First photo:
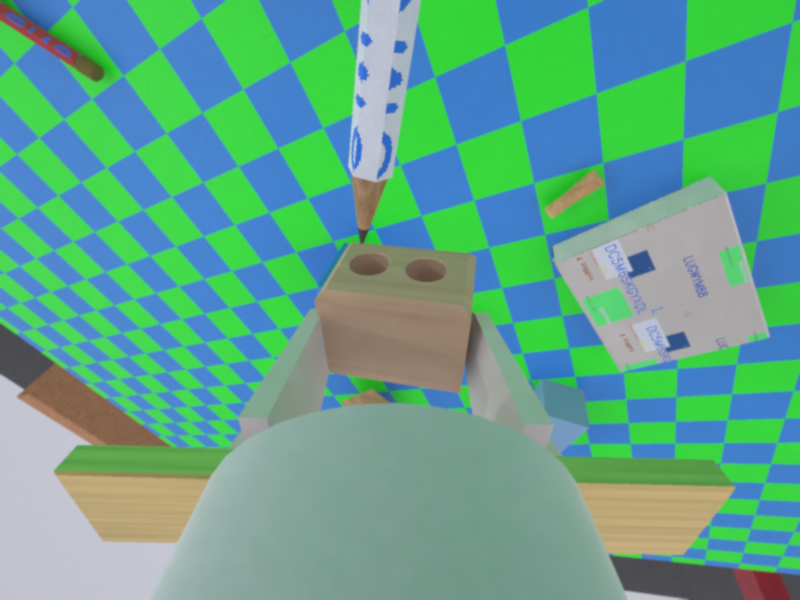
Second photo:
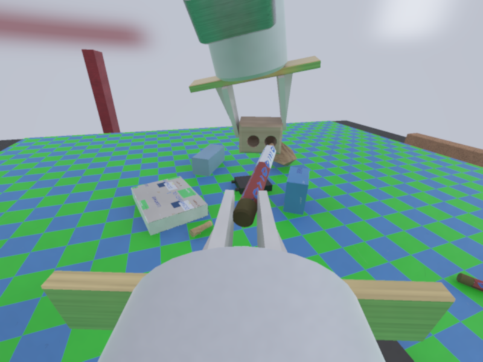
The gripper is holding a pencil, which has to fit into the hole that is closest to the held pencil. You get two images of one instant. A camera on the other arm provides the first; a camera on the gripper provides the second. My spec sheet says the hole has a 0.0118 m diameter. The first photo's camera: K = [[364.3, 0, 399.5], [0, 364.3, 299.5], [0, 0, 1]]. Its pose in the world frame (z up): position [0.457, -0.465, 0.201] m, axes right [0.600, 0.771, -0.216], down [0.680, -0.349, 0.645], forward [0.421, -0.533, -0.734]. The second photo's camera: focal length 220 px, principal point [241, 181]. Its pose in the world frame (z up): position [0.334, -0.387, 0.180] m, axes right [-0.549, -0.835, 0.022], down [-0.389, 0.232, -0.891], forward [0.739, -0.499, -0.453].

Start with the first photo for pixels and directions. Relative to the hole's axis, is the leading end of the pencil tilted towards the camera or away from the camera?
Away
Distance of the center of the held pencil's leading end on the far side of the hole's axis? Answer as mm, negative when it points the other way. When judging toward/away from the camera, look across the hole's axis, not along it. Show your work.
The first photo: leading end at [361, 242], hole at [369, 263]
The second photo: leading end at [272, 143], hole at [270, 141]
Let g be the gap along the axis, d the offset away from the first photo's camera, and s the offset to the right in the first photo
s ≈ -1.7 mm
In the first photo it looks 5.8 mm out along the axis: 0.84 g + 0.55 d + 0.01 s = 5.8
In the second photo it looks 1.6 mm out along the axis: 0.33 g + 0.94 d + 0.08 s = 1.6
Solving: g = 7.4 mm, d = -0.8 mm
=> -0.8
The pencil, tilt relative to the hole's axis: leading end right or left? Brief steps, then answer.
Leading end at [361, 242]
30 mm back along its center line: [375, 129]
If it were straight, that would be at [351, 126]
The difference has a component of 23.5 px right
At about 4.47 px/mm, that's 23.5 / 4.47 = 5.3 mm
Its tail end leans asin(5.3 / 30) = 10° that way, so its leading end points left
=> Left
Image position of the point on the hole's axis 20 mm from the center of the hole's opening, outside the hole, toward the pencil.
[364, 197]
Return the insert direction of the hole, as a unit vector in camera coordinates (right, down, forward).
[0.01, 0.78, 0.63]
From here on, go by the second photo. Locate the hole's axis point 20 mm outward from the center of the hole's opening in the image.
[271, 149]
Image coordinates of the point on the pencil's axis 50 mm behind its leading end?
[264, 164]
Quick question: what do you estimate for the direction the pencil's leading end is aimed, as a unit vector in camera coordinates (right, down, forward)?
[0.25, -0.46, 0.85]
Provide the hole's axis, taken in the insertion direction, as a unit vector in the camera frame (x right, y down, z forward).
[0.06, -0.48, 0.88]
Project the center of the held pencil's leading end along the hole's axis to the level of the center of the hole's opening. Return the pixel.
[272, 140]
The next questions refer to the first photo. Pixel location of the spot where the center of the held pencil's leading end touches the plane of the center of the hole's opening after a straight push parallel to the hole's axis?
[363, 264]
